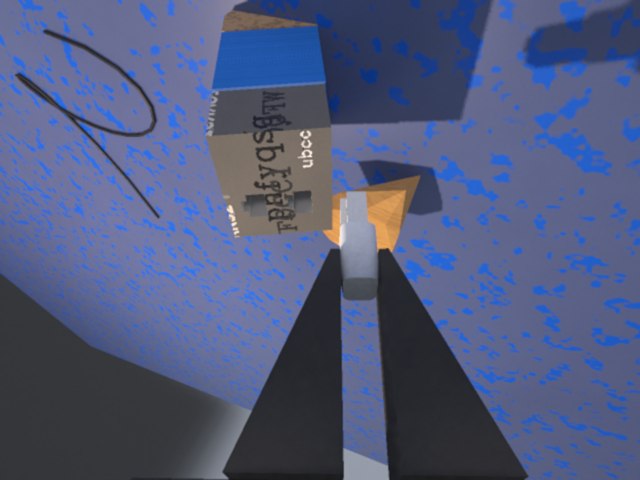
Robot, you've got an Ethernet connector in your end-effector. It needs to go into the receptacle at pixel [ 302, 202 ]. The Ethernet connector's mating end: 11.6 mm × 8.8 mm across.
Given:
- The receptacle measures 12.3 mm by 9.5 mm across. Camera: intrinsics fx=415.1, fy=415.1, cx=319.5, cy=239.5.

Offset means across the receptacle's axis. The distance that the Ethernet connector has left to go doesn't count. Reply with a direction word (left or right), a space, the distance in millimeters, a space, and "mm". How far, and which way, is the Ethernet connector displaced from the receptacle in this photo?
right 19.5 mm
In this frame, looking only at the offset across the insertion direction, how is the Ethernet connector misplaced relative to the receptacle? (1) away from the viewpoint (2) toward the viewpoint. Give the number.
2
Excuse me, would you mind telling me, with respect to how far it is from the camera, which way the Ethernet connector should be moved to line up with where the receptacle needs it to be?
Farther from the camera
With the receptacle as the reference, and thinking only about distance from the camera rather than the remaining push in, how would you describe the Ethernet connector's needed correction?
Further from the camera
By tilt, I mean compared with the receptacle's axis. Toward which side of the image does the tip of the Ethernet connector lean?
Right
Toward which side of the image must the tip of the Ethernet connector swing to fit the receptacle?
Left
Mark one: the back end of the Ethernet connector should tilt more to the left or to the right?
right
